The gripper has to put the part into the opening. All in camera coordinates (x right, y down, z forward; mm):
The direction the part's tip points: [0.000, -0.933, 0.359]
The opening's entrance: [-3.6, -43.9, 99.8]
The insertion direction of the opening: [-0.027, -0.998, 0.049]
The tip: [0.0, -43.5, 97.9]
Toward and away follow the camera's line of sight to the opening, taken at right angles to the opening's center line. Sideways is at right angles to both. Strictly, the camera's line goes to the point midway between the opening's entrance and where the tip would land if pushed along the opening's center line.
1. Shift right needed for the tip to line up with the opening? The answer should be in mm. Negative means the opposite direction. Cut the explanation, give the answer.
-4

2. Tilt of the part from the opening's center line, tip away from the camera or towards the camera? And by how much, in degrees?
Away, 18 degrees

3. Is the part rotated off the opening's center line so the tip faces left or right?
Right

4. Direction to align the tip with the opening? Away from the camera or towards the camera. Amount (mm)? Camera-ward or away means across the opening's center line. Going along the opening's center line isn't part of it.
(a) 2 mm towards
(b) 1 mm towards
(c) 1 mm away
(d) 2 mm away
d
